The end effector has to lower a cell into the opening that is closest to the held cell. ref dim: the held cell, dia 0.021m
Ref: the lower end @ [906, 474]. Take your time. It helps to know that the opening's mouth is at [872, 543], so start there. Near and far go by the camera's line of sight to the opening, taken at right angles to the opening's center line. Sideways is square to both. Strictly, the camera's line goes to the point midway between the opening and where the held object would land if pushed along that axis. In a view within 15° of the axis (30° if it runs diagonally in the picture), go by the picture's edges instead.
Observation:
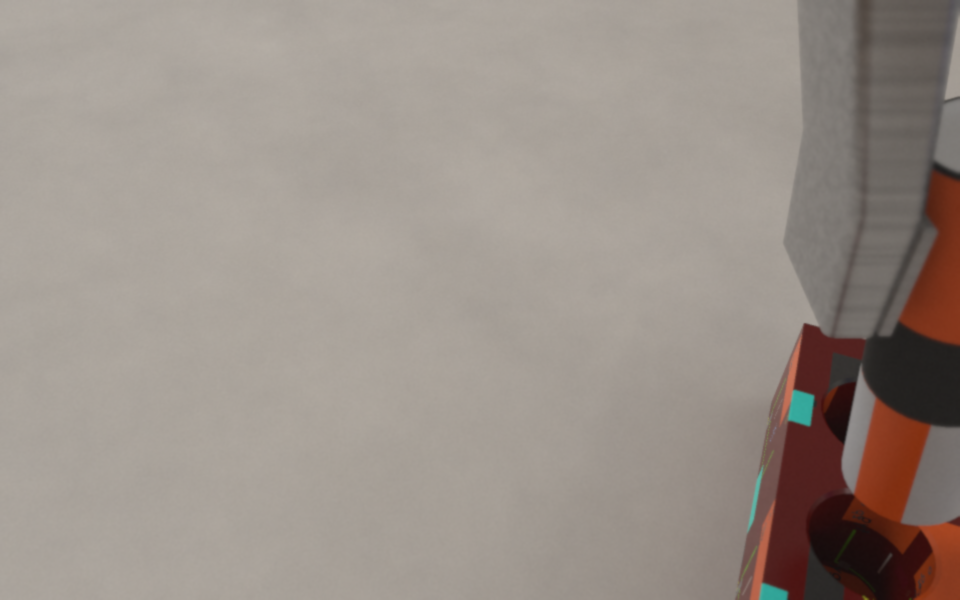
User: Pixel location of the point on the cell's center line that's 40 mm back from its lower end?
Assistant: [953, 314]
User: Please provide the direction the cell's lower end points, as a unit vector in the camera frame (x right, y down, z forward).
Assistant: [0.19, 0.72, 0.67]
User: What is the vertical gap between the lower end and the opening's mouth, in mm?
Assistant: 22.7 mm
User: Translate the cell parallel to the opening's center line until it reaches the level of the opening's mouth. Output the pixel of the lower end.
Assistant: [862, 540]
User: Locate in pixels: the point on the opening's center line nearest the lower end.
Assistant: [917, 476]
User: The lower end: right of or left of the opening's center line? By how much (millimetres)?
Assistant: Left, 1.6 mm
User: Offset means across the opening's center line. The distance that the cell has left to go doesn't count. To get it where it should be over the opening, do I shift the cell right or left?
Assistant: right
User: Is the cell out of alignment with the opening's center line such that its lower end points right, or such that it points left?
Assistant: Right
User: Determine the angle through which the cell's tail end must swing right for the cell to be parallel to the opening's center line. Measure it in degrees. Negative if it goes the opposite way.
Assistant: 8.4
